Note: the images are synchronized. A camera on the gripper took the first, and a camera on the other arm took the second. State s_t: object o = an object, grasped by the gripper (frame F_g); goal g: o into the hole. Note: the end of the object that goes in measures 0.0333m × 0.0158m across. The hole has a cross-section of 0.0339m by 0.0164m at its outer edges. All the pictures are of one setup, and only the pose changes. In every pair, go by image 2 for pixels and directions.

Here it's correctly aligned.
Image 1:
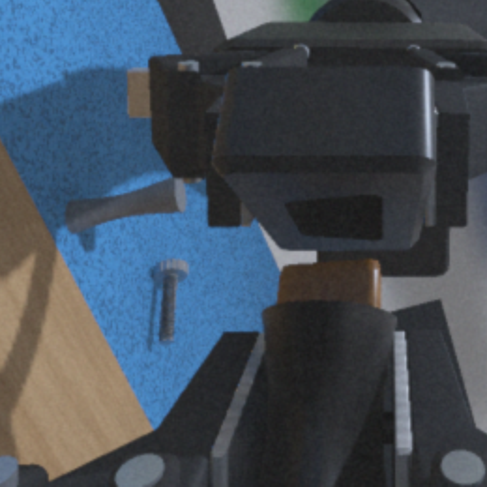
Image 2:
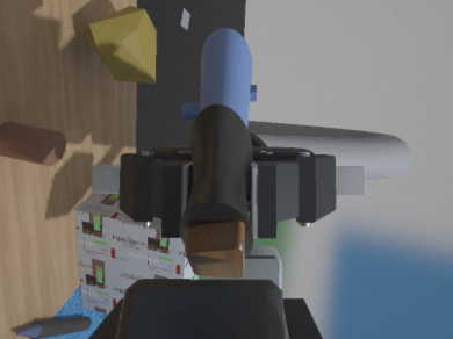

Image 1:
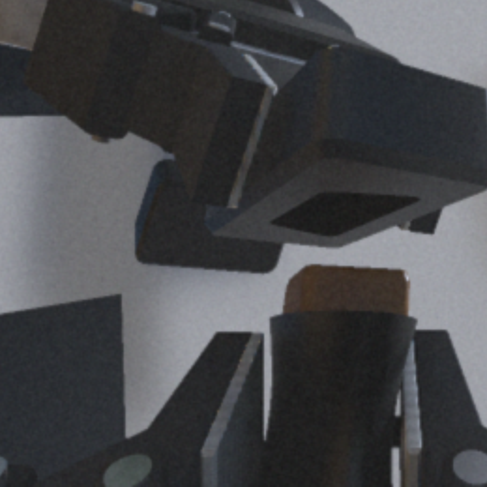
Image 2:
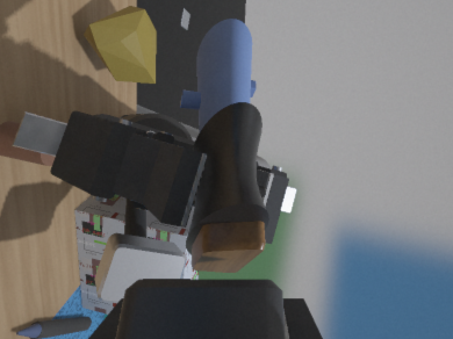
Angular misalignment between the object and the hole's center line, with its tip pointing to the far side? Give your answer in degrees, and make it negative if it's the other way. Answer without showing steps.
3
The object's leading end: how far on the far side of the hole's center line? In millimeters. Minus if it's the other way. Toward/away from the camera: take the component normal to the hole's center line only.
-0.8
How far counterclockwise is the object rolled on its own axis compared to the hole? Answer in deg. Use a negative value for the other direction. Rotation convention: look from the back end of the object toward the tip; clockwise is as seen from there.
15
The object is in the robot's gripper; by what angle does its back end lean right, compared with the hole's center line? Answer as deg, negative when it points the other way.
-2

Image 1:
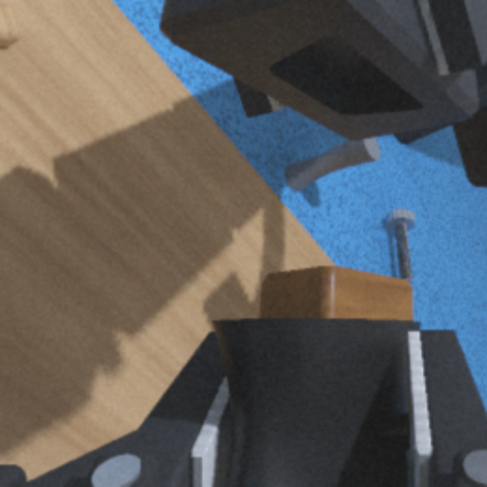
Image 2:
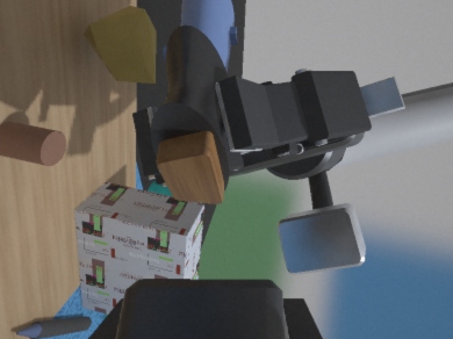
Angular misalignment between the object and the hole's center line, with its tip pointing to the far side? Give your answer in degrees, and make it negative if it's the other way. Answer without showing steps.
0
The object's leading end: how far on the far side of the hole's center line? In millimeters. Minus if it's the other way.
-10.4
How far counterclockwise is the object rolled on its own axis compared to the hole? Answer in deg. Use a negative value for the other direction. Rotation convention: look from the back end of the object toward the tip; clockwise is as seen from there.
-3
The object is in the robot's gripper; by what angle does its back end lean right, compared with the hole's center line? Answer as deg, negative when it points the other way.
0

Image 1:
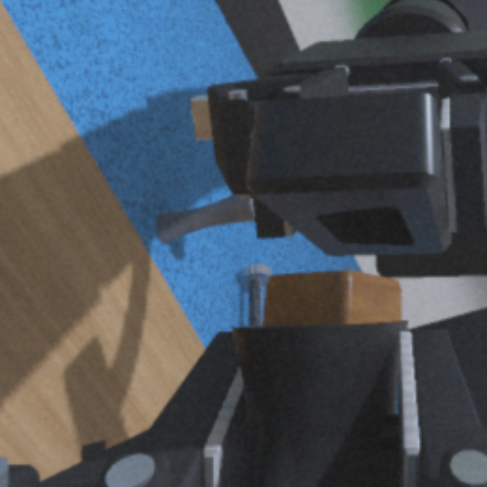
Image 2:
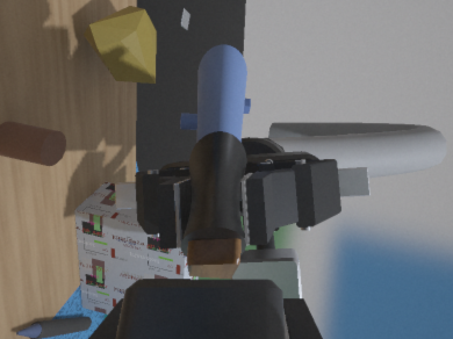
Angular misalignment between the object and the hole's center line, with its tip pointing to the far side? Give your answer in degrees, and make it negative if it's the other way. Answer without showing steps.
5
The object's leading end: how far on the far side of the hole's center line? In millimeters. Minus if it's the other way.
15.1
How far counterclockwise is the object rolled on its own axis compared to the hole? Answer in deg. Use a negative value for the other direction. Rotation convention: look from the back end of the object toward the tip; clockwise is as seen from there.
6
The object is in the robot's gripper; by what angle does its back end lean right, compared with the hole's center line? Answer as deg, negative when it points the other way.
0

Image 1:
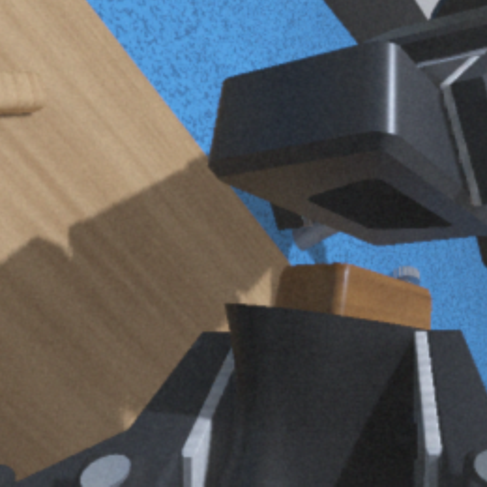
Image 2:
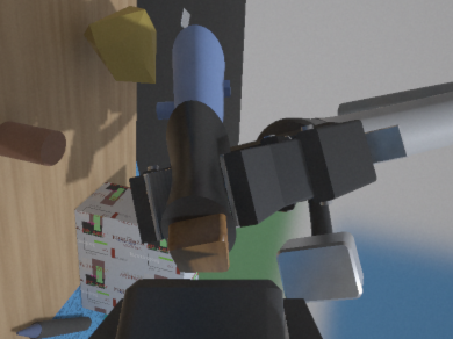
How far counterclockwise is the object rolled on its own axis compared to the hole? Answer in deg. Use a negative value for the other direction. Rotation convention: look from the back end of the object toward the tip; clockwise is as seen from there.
1
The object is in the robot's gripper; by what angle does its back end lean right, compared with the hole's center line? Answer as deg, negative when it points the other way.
-5
